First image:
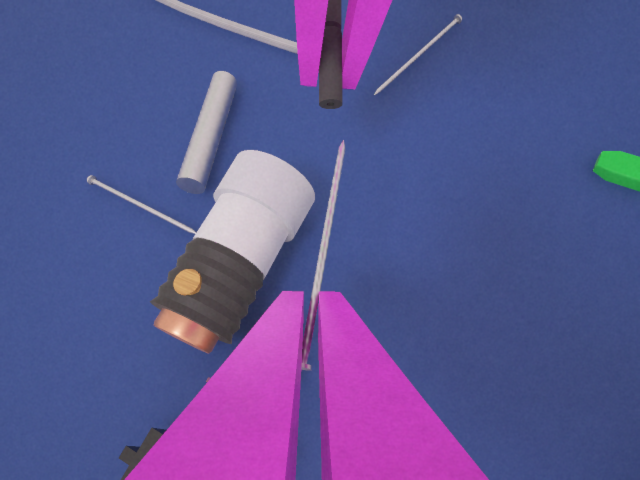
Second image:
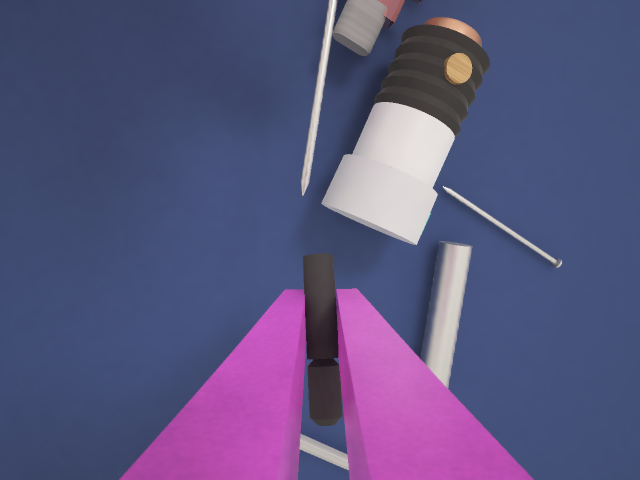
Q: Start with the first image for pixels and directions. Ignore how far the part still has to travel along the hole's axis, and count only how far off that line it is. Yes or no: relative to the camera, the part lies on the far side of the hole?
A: No

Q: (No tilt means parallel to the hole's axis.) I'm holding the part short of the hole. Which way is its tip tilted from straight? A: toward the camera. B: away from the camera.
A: B

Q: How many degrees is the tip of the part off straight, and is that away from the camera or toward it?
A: 19.1°, away from the camera

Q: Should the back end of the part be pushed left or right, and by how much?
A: Right, 9.1°

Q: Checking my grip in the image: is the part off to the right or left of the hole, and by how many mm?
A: Right, 4.2 mm

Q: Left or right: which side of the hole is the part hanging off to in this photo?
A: right

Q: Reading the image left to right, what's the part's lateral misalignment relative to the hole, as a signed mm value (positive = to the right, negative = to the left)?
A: +4.2 mm
